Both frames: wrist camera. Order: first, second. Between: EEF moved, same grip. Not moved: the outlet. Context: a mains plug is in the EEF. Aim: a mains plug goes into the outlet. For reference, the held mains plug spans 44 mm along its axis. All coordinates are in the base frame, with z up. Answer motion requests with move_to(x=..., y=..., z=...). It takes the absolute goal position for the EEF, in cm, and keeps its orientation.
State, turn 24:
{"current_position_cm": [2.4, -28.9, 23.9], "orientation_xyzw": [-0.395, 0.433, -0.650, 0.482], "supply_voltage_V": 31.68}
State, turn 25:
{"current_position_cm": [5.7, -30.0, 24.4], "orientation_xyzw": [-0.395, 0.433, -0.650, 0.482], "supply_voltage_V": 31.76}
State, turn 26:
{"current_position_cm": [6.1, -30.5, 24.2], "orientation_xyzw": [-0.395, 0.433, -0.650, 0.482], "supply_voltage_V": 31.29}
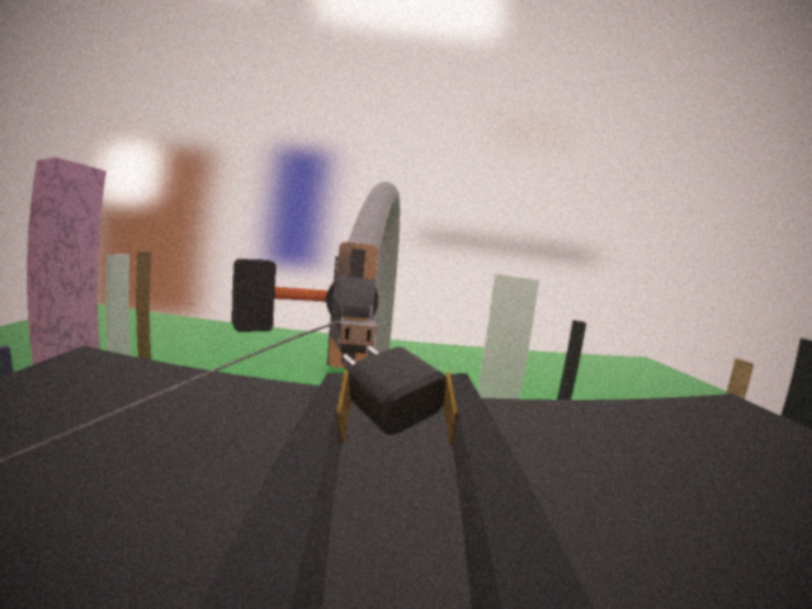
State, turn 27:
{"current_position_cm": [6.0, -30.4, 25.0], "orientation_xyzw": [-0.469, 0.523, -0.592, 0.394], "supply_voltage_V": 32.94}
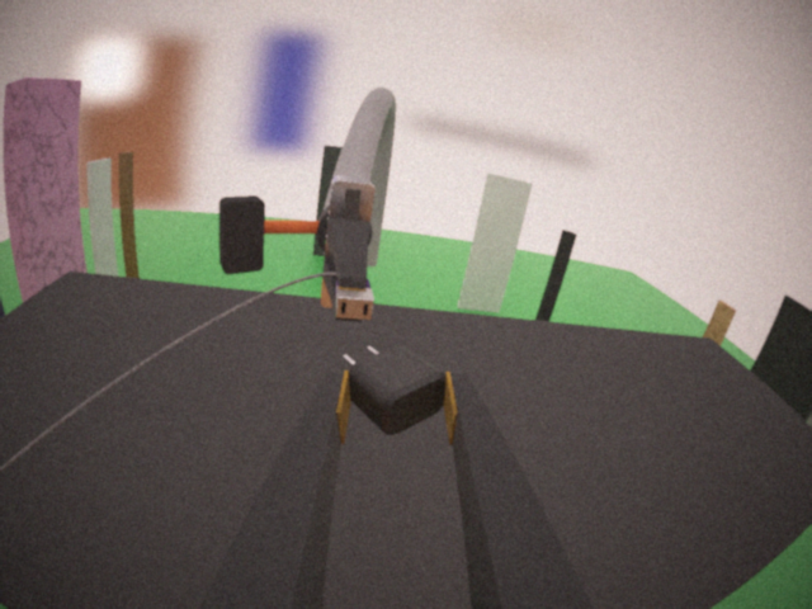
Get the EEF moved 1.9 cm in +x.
move_to(x=7.9, y=-30.4, z=25.0)
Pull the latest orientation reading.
[-0.469, 0.523, -0.592, 0.394]
